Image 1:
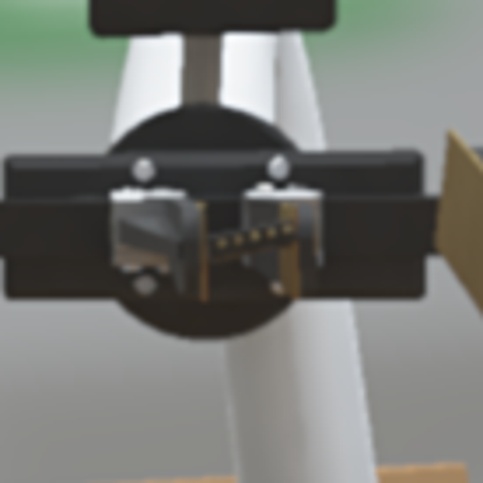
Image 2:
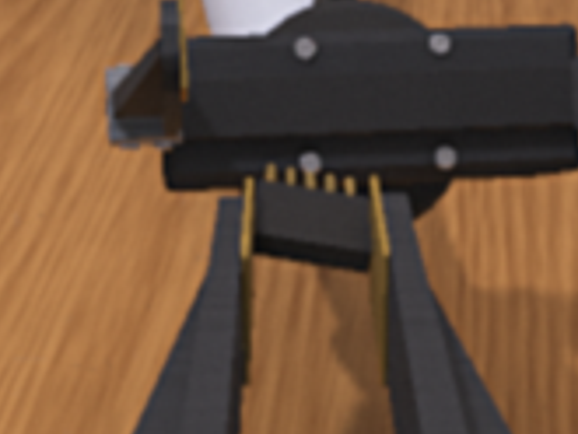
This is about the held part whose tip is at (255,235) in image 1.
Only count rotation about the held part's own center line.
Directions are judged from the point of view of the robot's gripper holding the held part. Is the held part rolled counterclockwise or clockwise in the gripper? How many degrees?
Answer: Clockwise, 11 degrees
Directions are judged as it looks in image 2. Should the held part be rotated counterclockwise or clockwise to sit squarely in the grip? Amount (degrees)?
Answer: Counterclockwise, 11 degrees
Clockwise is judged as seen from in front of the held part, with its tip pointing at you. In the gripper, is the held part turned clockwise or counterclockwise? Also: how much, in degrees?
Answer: Counterclockwise, 11 degrees
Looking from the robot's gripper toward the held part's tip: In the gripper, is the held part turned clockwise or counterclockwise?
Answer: Clockwise
